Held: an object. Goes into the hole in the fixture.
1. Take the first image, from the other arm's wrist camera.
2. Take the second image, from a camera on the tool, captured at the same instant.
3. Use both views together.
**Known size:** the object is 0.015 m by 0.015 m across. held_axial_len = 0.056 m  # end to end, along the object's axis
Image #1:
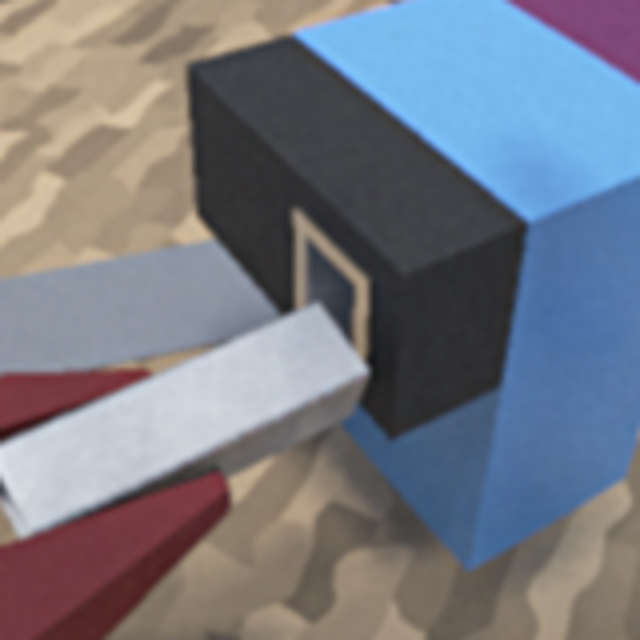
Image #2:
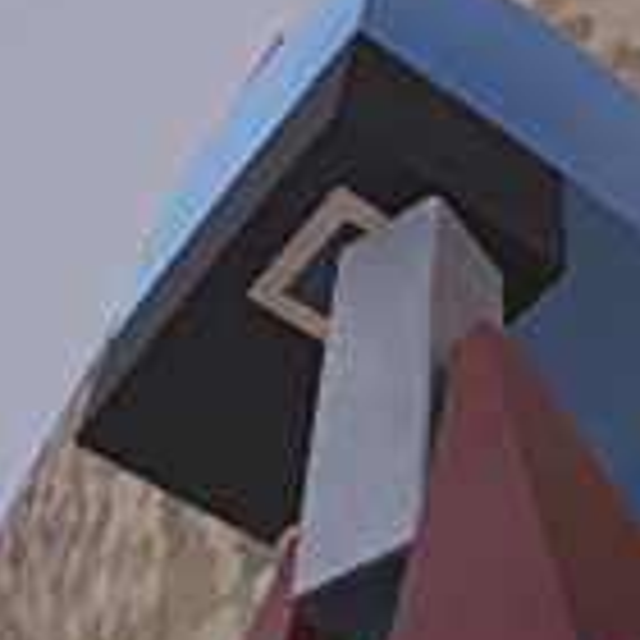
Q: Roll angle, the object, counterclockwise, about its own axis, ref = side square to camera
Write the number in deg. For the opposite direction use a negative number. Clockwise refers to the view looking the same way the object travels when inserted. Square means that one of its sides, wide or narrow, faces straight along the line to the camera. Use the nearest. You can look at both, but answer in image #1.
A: 22
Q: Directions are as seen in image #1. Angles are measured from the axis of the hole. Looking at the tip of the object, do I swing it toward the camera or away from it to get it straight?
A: Toward
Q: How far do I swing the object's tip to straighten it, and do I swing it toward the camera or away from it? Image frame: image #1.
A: 2°, toward the camera
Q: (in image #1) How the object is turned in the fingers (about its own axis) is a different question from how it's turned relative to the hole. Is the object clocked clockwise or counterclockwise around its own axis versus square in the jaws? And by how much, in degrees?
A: 17° clockwise
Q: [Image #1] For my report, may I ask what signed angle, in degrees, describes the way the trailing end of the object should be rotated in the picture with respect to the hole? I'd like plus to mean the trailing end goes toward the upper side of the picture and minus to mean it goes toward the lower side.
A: +3°
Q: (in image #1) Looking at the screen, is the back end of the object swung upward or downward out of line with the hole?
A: downward
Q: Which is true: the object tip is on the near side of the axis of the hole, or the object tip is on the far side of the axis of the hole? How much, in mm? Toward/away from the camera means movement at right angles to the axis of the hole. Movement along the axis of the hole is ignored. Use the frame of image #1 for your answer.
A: 7.0 mm to the near side
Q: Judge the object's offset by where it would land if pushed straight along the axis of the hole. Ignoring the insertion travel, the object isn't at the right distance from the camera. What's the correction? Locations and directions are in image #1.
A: Move it farther from the camera.
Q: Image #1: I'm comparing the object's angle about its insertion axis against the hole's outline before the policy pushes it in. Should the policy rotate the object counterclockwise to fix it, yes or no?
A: Yes.
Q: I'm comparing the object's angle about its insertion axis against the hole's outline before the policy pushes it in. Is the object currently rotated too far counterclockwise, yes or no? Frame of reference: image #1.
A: No.
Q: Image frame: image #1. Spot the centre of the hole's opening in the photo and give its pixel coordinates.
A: x=329, y=294
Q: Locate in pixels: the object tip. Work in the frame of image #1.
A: x=333, y=360
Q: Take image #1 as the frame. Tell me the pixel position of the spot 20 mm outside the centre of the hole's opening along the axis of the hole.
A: x=223, y=337
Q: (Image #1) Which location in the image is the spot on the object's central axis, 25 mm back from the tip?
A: x=197, y=425
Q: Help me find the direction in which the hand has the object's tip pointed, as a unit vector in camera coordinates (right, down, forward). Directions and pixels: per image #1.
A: [0.82, -0.34, 0.47]
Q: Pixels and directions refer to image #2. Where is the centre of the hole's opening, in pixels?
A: x=360, y=285
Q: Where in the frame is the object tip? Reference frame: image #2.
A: x=421, y=266
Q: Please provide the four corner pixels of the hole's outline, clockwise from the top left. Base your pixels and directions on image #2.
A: x=346, y=218, x=442, y=279, x=374, y=348, x=280, y=292
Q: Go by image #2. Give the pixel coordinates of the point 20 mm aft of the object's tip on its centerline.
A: x=415, y=366
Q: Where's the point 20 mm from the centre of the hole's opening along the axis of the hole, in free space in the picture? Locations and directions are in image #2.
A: x=343, y=387
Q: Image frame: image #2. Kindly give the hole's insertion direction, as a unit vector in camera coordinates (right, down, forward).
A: [0.02, -0.70, 0.72]
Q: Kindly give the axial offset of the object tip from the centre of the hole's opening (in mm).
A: 6.9
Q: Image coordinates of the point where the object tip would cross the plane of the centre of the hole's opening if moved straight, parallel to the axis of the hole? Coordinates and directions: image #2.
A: x=425, y=233
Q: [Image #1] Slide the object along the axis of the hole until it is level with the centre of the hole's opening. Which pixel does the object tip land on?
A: x=369, y=344
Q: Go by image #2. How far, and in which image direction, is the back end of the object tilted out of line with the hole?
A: 2° to the right
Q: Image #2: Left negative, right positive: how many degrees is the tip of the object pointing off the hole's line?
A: -2°
